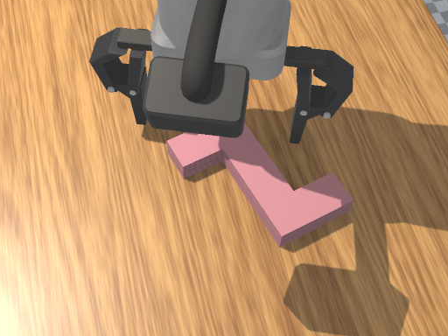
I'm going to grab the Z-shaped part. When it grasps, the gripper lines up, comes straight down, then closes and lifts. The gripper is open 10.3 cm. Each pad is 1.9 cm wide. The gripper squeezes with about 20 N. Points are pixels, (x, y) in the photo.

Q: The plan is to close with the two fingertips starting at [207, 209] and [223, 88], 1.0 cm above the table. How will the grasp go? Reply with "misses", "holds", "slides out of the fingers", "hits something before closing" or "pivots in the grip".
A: holds
